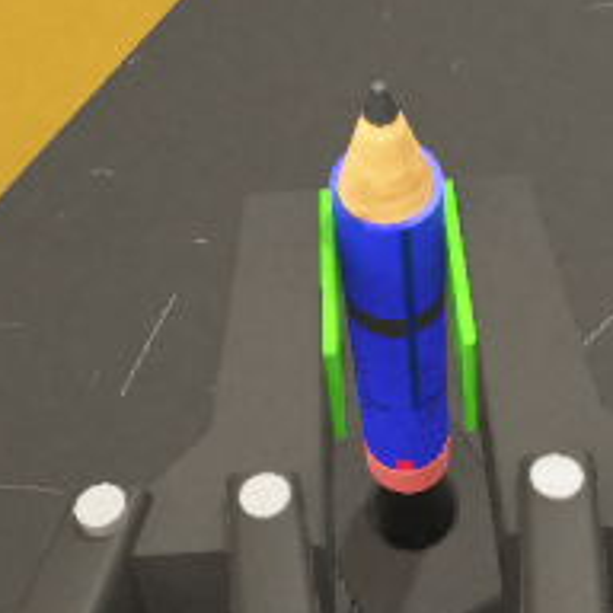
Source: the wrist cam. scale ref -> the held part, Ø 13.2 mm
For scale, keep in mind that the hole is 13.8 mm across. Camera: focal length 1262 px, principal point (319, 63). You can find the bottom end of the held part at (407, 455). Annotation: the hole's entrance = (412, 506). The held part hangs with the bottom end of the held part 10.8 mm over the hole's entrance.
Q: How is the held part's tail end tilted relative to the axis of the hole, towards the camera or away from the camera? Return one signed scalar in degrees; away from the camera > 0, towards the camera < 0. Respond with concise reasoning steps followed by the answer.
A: Lower end at (407, 455)
50 mm back along its center line: (395, 297)
If it were straight, that would be at (357, 288)
The difference has a component of 18.5 px towards the camera
At about 6.47 px/mm, that's 18.5 / 6.47 = 2.9 mm
Its tail end leans asin(2.9 / 50) = 3° that way, so its lower end points away from the camera
Answer: -3
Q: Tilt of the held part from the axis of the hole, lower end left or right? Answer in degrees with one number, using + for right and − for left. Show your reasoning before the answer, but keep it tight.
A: Lower end at (407, 455)
50 mm back along its center line: (395, 297)
If it were straight, that would be at (357, 288)
The difference has a component of 33.2 px right
At about 7.59 px/mm, that's 33.2 / 7.59 = 4.4 mm
Its tail end leans asin(4.4 / 50) = 5° that way, so its lower end points left
Answer: -5
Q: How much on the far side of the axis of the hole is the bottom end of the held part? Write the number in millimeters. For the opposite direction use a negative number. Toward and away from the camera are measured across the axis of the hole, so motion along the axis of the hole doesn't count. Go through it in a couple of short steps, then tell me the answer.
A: Lower end at (407, 455), hole at (412, 506)
Gap along the axis ≈ 10.8 mm
Pushed straight in, it lands at (416, 483)
Its miss has a component of 20.6 px away from the camera
Scale that way ≈ 5.8 px/mm
Offset = 20.6 / 5.8 = 3.6 mm
Answer: 3.6
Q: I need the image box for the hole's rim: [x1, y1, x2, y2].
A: [371, 466, 454, 547]
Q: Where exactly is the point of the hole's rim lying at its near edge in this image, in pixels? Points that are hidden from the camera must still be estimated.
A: (424, 546)
